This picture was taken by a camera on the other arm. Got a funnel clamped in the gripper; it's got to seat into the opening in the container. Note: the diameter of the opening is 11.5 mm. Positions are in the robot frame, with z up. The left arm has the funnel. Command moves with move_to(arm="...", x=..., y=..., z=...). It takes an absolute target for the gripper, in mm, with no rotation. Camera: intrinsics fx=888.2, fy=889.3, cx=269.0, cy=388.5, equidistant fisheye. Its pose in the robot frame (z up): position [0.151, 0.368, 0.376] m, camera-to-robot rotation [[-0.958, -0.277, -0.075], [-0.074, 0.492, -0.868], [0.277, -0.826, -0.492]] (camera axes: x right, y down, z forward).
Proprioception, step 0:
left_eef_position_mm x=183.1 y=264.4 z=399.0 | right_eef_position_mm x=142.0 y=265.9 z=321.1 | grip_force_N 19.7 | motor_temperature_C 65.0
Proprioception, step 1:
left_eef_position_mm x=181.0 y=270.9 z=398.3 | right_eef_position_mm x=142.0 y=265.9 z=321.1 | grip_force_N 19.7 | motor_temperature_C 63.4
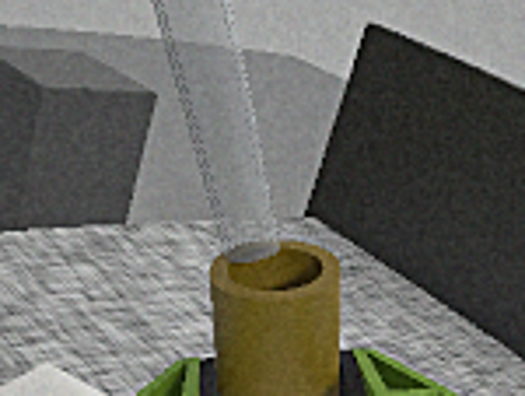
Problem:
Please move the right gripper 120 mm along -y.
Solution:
move_to(arm="right", x=142.0, y=145.9, z=321.1)
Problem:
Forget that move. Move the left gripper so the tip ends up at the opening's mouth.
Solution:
move_to(arm="left", x=177.9, y=274.0, z=398.2)
